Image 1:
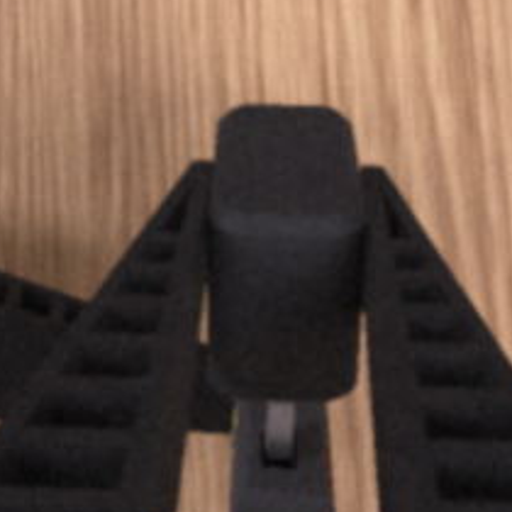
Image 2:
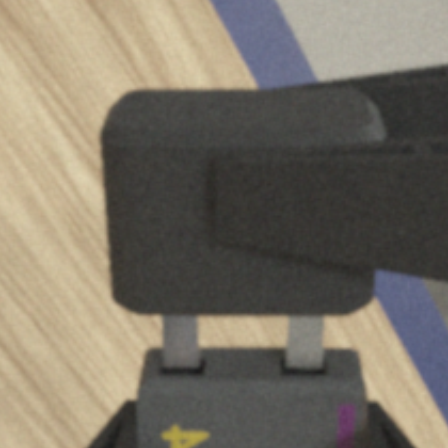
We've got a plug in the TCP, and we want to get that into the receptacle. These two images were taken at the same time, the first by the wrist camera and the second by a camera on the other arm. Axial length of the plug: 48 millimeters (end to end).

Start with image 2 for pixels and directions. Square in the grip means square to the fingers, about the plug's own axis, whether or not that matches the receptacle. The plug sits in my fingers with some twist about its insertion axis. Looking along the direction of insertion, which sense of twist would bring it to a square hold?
Clockwise
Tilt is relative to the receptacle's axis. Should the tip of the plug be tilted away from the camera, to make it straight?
No
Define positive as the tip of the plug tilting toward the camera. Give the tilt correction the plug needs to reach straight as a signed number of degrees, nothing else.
4
